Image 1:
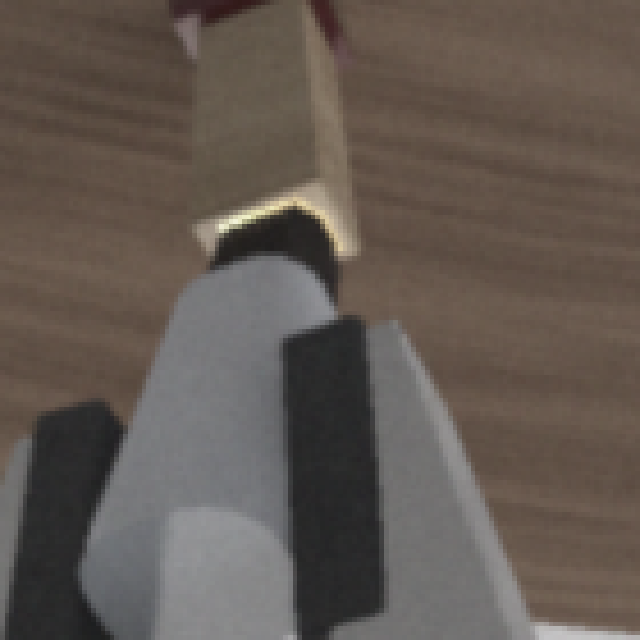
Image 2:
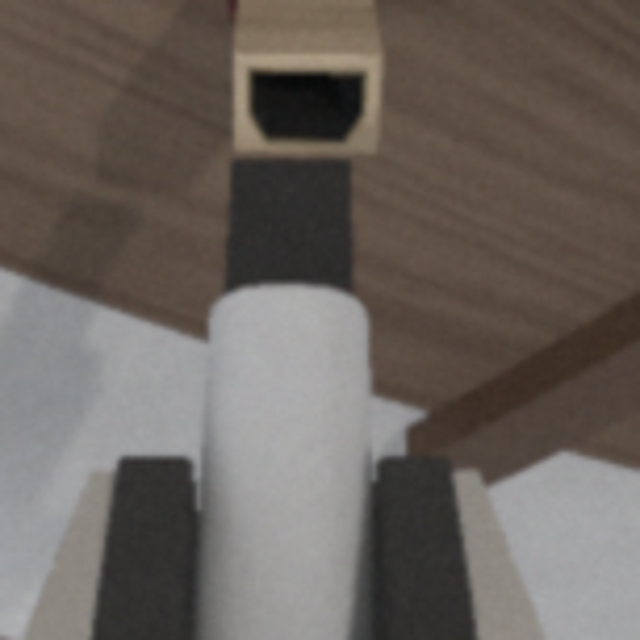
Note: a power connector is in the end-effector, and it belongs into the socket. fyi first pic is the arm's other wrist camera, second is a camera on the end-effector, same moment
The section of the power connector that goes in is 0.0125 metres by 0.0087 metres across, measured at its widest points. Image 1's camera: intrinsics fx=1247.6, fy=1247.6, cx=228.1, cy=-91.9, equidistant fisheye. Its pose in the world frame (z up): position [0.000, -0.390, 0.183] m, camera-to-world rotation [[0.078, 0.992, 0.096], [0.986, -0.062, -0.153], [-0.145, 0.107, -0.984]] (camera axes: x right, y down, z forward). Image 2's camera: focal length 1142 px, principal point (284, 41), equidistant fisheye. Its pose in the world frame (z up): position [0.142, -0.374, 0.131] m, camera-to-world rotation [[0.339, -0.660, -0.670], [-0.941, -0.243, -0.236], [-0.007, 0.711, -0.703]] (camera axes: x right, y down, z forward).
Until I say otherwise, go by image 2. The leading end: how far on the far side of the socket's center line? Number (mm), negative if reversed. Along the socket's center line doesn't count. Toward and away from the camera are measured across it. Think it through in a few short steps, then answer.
Image 2: leading end at (290, 183), socket at (306, 106)
Image 1: leading end at (273, 251), socket at (275, 240)
Let g be the gap along the axis, d the offset away from image 2's camera, and s the offset to the right in image 2
s ≈ -1.9 mm
In image 2 it looks 8.2 mm out along the axis: 0.48 g + 0.88 d + 0.01 s = 8.2
In image 1 it looks 1.2 mm out along the axis: 0.64 g - 0.7 d + 0.31 s = 1.2
Solving: g = 8.1 mm, d = 4.9 mm
Answer: 4.9
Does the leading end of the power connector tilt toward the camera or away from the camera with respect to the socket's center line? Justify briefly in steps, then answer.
If it were straight, the power connector would be seen about 32° from end-on
It's seen about 50° from end-on
Its rear end leans 50 - 32 = 18° away from the camera, so its leading end points toward the camera
Answer: toward
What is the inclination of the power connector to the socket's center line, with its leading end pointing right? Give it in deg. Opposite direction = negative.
1
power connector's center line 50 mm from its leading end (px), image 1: (211, 514)
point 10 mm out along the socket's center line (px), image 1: (277, 297)
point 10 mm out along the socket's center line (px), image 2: (308, 152)
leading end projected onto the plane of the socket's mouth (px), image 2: (290, 145)
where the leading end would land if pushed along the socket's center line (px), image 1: (271, 205)
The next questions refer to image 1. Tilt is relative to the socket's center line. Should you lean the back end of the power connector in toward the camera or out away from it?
away
